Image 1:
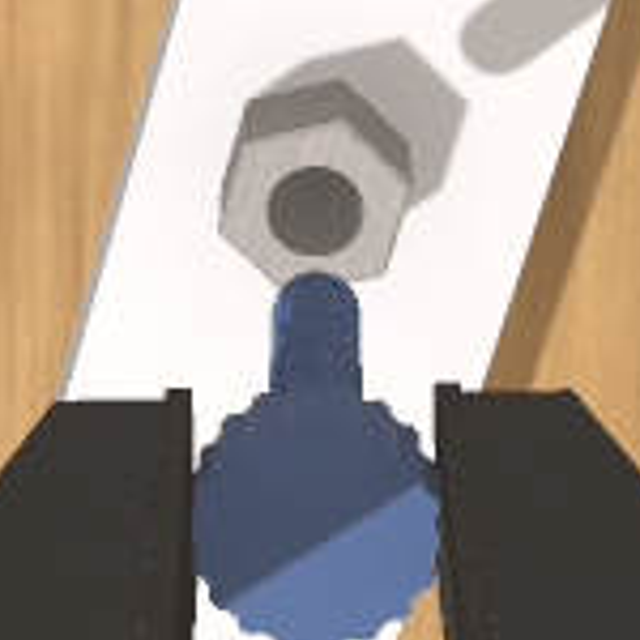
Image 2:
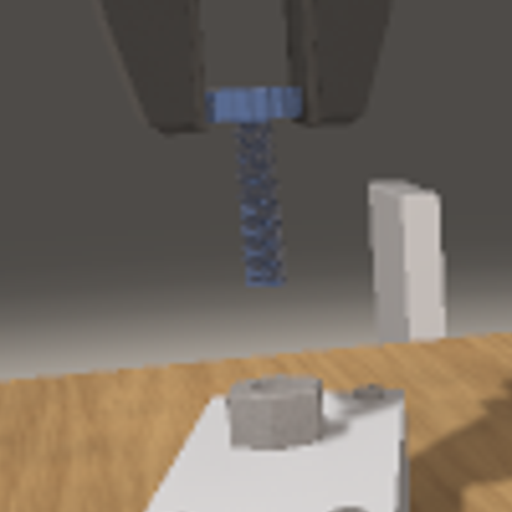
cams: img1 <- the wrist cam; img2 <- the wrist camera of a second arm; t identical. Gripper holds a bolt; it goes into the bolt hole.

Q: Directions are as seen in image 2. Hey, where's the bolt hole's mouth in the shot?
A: (274, 385)

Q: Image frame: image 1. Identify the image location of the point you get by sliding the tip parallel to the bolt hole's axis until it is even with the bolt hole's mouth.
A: (314, 211)

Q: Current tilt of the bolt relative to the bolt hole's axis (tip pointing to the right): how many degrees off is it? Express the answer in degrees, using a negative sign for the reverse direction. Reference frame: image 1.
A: 0.5

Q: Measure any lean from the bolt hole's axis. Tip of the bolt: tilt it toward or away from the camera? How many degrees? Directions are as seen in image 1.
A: Toward, 1.6°

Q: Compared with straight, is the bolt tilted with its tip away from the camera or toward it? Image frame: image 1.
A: It's tilted with its tip away from the camera.

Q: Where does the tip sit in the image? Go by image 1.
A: (315, 309)

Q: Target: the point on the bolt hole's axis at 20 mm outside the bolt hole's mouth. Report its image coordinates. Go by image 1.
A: (317, 349)

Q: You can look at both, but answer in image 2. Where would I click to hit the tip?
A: (266, 284)

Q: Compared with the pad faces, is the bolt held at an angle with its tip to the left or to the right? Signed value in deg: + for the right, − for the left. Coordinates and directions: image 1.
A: 0.8

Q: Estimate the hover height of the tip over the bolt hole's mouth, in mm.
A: 14.7

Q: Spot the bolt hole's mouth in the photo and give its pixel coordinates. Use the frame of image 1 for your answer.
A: (315, 211)

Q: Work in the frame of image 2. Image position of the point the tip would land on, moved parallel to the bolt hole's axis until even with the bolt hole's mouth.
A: (274, 385)

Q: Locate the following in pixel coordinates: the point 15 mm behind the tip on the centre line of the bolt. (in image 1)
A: (315, 424)

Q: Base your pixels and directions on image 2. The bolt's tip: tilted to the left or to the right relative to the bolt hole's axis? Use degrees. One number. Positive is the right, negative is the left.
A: 0.7
